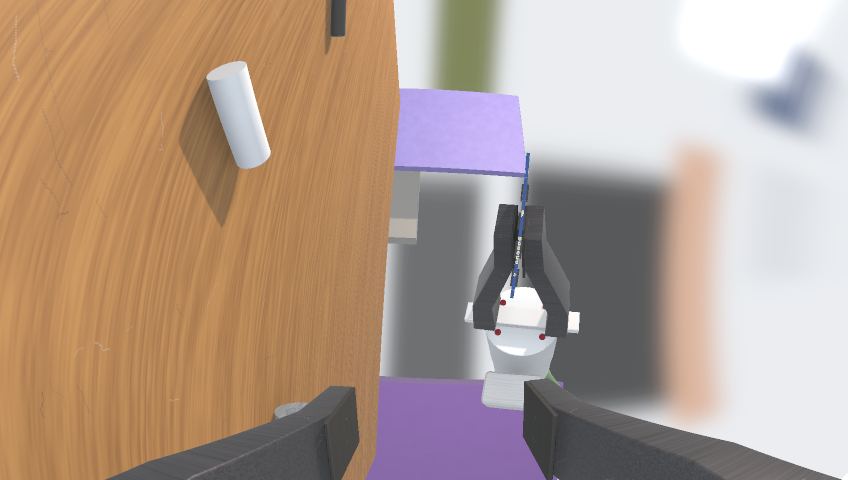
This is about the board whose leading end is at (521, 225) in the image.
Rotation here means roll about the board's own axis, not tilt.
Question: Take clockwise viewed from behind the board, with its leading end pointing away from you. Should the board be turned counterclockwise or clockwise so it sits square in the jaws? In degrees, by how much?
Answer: 4 degrees clockwise

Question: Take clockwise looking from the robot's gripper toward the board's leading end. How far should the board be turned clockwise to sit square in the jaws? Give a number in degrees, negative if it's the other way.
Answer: 4

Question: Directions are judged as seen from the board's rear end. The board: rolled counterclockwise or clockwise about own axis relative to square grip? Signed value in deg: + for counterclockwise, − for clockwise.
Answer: 4

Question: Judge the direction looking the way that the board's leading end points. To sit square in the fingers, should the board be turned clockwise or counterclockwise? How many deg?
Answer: 4 degrees clockwise
